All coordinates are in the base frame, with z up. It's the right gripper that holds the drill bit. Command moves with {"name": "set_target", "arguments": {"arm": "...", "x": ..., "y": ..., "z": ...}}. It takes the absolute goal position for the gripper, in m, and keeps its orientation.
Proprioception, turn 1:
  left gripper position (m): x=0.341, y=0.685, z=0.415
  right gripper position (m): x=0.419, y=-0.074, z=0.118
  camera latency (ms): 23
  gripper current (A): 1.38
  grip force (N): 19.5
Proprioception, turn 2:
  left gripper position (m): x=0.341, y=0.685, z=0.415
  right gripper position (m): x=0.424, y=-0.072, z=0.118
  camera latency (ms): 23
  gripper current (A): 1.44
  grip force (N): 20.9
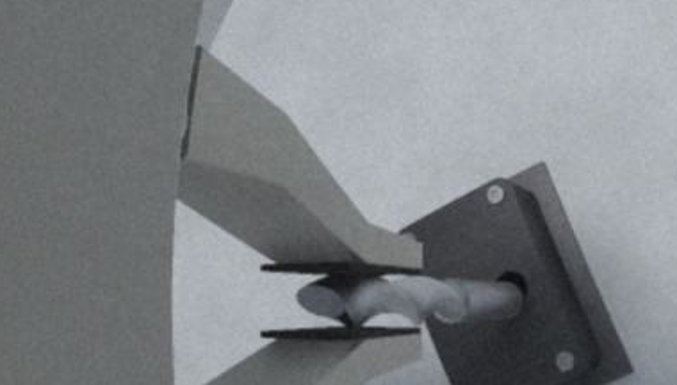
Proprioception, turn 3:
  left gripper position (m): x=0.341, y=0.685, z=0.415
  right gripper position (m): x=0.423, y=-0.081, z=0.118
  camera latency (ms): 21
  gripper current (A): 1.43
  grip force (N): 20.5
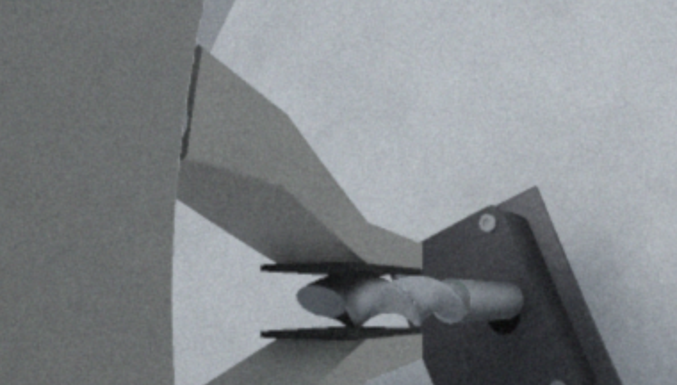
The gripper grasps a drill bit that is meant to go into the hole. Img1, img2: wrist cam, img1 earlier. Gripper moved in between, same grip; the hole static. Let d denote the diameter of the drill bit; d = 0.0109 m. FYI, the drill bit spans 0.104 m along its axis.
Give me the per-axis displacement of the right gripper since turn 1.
x=0.004, y=-0.007, z=0.000

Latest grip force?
20.5 N

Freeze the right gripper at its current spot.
{"name": "set_target", "arguments": {"arm": "right", "x": 0.423, "y": -0.081, "z": 0.118}}
